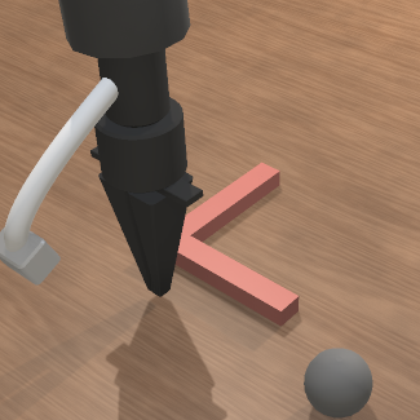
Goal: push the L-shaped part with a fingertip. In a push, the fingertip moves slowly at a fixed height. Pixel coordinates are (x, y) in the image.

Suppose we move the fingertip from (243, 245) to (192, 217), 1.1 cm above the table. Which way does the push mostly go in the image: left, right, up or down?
left

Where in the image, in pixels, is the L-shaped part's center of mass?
(225, 239)

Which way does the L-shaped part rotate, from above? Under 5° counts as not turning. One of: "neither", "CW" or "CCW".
neither
